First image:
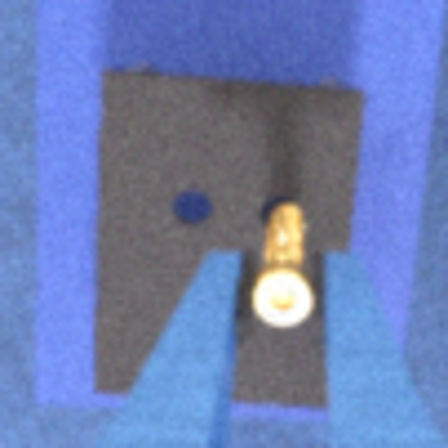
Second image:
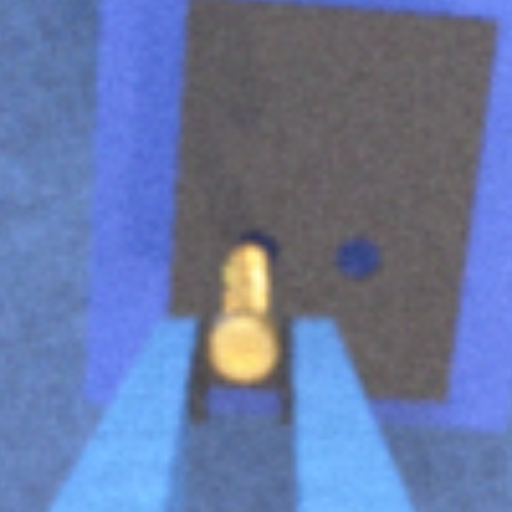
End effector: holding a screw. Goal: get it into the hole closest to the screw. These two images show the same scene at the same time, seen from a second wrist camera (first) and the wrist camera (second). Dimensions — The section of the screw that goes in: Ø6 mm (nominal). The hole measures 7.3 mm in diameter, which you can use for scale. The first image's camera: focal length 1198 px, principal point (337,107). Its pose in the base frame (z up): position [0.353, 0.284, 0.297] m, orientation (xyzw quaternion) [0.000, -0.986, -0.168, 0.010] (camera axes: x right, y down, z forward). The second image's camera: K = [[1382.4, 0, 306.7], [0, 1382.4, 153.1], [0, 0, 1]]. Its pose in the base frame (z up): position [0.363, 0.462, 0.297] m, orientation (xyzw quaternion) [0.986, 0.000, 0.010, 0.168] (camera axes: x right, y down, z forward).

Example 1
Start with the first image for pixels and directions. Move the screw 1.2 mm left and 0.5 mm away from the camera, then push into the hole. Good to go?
Yes. It's already straight, so go ahead.
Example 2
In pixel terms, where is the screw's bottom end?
(286,219)
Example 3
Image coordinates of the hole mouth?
(279,214)
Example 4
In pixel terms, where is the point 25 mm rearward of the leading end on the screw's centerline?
(283,285)
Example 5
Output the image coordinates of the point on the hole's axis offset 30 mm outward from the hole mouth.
(275,293)
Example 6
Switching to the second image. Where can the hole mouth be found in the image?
(256,252)
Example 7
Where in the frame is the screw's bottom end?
(248,263)
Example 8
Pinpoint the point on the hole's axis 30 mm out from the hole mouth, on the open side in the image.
(253,339)
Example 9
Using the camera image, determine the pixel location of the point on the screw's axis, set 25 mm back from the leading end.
(244,336)
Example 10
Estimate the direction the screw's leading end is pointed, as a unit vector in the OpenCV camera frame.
[-0.02, -0.33, 0.94]
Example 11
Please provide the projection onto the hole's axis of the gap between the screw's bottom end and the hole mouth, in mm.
3.2 mm
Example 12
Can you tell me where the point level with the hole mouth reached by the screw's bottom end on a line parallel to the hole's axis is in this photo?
(248,255)
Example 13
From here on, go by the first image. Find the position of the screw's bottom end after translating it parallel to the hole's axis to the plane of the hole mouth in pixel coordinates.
(286,212)
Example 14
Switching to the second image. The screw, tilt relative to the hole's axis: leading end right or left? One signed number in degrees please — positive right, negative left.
0
